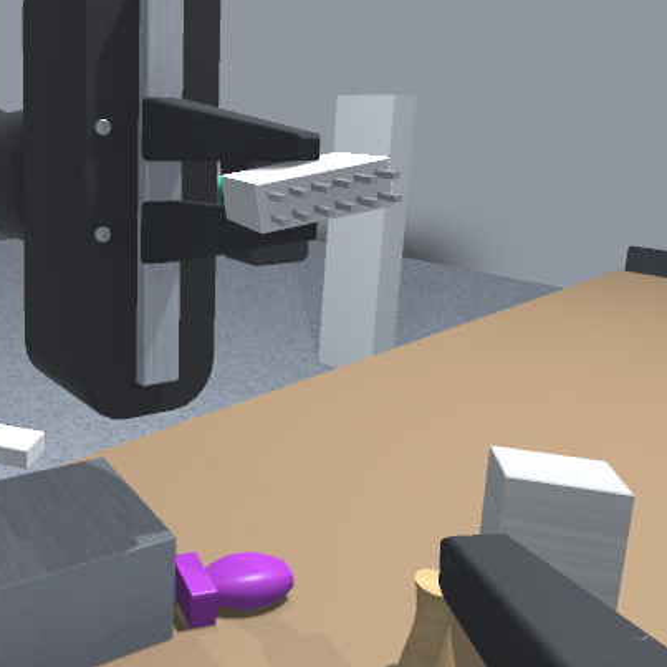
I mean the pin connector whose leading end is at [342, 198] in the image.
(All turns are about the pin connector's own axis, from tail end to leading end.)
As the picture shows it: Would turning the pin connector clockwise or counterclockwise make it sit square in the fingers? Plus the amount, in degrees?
clockwise, 11°
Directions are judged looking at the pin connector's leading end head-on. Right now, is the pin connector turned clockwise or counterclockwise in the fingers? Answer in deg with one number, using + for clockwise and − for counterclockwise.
-11
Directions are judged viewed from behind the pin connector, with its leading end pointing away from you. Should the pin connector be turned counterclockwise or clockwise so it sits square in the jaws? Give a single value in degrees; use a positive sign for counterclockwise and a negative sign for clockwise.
11
